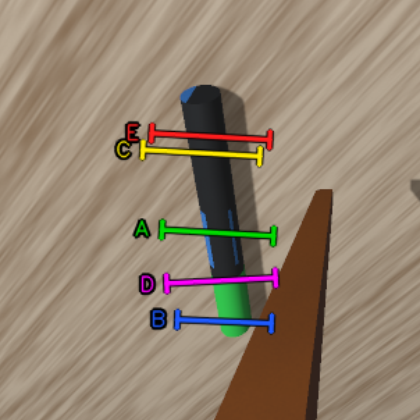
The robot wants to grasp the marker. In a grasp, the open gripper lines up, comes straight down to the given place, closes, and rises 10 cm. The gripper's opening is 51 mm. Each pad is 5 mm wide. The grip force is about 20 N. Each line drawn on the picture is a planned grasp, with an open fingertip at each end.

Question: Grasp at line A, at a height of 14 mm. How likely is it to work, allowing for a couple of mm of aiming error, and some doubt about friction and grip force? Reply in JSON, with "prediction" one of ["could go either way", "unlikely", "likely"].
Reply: {"prediction": "unlikely"}
